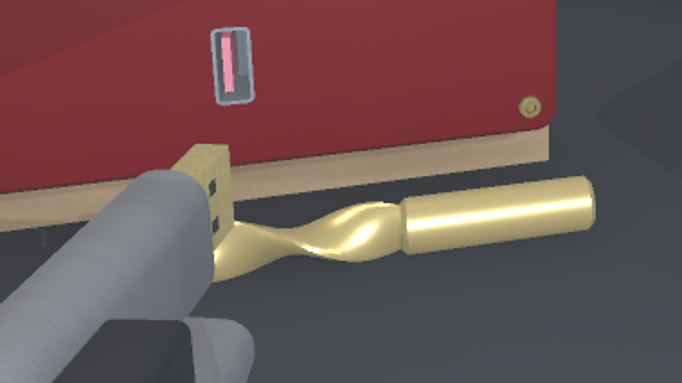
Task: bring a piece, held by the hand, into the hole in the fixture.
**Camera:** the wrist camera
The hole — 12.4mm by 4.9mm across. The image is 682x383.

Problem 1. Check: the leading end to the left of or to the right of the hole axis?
Right
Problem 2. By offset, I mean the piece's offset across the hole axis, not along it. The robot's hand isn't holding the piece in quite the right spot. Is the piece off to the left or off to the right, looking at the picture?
It's off to the right.
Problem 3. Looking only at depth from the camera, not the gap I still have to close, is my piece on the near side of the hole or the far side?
It's on the far side.
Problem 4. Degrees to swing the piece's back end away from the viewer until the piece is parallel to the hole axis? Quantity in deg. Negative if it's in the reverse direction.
-5
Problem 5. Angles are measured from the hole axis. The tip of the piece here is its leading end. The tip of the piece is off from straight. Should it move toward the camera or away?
away
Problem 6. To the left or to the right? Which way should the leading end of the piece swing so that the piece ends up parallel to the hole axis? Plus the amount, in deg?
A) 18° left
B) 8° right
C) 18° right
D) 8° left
A
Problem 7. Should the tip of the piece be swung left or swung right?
It should be swung left.
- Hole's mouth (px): (232, 66)
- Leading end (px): (215, 184)
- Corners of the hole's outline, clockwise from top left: (214, 32), (246, 29), (250, 99), (219, 102)
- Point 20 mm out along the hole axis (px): (222, 112)
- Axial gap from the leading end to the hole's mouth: 35.6 mm
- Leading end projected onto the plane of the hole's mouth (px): (235, 87)
